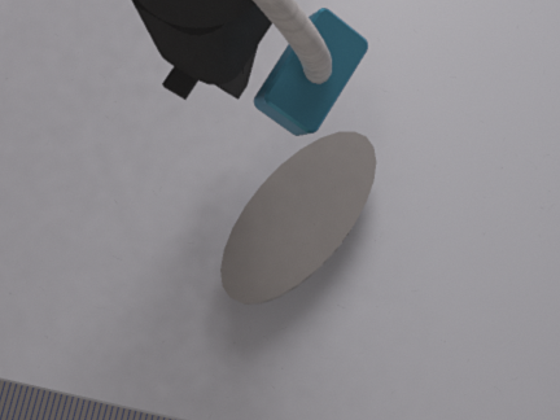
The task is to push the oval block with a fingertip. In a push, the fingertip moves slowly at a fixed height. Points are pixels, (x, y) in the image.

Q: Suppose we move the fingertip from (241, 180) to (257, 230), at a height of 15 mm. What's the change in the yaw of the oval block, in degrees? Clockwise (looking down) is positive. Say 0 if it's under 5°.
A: -19
